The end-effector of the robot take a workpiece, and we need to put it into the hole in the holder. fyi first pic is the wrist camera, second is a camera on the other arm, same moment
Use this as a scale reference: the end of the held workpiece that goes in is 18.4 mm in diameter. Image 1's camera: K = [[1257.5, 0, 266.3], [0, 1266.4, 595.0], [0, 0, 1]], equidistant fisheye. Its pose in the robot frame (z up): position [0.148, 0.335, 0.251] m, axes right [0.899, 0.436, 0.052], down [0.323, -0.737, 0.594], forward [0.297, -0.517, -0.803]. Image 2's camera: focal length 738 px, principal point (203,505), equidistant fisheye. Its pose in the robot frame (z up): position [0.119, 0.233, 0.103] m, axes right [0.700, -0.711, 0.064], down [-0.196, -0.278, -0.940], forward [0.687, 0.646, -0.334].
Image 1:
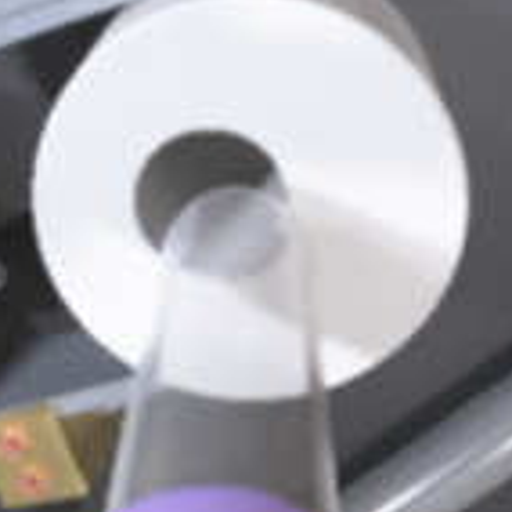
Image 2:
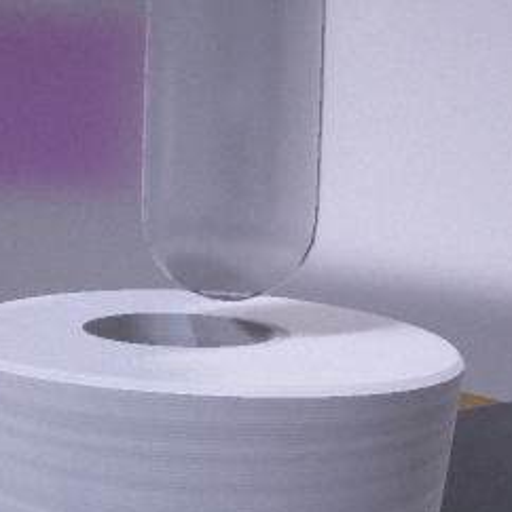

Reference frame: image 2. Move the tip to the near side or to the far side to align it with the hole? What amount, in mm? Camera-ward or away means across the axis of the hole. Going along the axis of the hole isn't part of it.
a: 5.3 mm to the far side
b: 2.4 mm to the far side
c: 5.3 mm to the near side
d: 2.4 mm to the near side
d
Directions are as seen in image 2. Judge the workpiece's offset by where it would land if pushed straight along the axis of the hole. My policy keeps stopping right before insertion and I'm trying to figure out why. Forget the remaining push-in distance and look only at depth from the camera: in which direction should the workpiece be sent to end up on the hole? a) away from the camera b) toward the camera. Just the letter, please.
b
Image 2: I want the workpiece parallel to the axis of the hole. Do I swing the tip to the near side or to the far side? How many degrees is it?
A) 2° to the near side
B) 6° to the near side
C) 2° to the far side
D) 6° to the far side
C
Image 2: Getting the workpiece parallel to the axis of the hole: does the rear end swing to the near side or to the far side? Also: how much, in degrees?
Near side, 2°
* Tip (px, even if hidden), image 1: (239,238)
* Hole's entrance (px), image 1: (210,202)
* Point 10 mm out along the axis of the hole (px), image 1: (205,229)
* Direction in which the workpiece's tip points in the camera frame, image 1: [0.00, -0.58, 0.82]
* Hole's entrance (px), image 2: (179,327)
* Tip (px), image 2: (227,299)
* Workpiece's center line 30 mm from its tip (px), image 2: (236,23)
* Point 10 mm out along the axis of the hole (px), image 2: (183,232)
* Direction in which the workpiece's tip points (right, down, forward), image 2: [-0.03, 0.93, 0.38]
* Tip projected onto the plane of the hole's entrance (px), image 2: (225,326)
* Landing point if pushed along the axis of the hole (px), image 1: (240,230)
